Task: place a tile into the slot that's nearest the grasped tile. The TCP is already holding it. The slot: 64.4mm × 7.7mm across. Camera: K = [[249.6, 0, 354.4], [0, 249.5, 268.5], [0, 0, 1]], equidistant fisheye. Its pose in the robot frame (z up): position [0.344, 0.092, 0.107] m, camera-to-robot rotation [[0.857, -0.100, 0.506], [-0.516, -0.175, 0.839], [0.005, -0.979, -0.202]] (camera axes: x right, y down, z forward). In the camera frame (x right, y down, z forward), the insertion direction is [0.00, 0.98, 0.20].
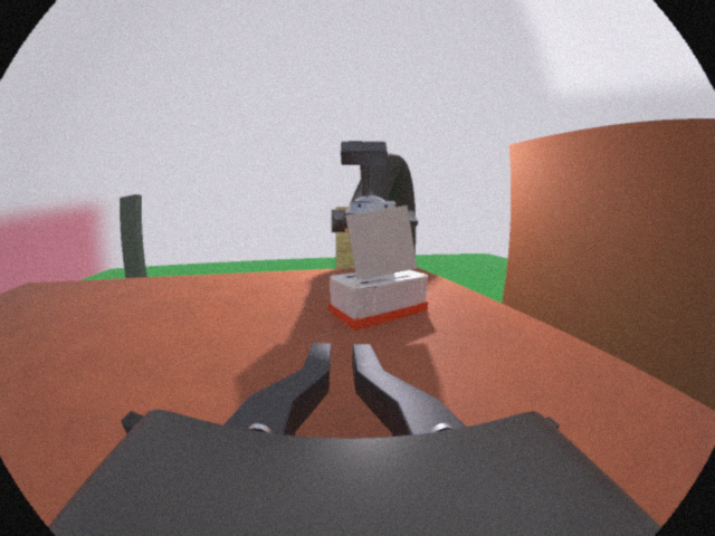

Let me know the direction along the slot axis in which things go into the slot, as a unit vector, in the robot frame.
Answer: [0.00, 0.00, -1.00]
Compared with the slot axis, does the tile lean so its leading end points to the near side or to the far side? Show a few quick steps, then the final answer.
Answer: If it were straight, the tile would be seen about 77° from end-on
It's seen about 81° from end-on
Its top leans 81 - 77 = 4° to the far side, so its leading end points to the near side
So: Near side
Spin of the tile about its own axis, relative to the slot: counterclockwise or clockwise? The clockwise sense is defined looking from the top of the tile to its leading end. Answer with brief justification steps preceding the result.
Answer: Across its leading end, its midline runs from [357, 279] to [416, 268]
Matched to the slot, that would run from [361, 281] to [409, 267]
So it's rolled about 30° clockwise
So: Clockwise
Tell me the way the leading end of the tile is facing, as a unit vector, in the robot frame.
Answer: [0.11, -0.16, -0.98]
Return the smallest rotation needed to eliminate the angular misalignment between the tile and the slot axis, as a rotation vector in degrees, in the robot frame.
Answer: [9, 6, 0]
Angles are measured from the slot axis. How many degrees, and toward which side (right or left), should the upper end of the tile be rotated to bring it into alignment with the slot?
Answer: 11° to the right
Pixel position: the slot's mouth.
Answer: [386, 279]
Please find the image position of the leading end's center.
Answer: [387, 273]
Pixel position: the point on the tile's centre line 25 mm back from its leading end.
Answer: [383, 250]
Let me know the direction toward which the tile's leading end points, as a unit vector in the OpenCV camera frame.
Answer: [0.17, 0.98, 0.12]
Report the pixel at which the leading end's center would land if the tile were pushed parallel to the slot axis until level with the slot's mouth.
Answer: [386, 279]
